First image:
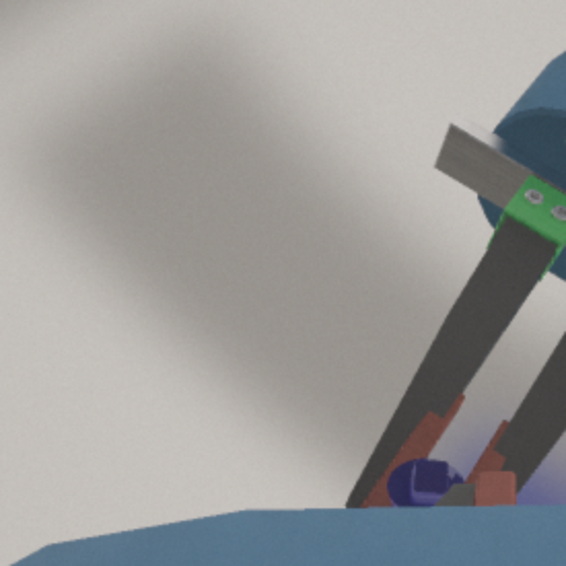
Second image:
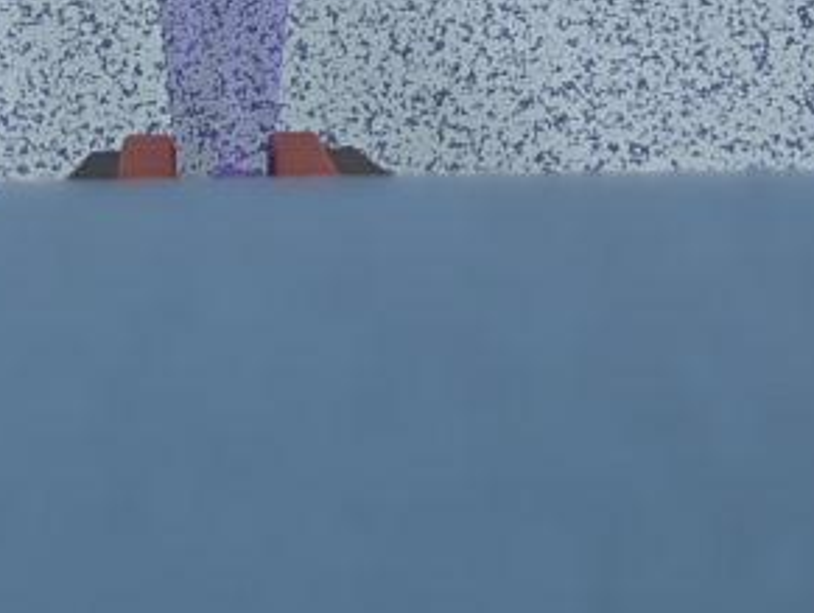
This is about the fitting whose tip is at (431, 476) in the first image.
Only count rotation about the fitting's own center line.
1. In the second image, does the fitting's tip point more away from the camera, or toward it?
away
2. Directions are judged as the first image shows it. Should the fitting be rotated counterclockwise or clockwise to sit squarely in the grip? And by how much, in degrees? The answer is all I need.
27.7 deg clockwise
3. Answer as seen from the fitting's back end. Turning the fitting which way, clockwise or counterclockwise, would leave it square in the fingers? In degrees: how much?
27.7 deg counterclockwise
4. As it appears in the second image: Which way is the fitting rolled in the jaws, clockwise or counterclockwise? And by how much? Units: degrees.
27.7 deg clockwise
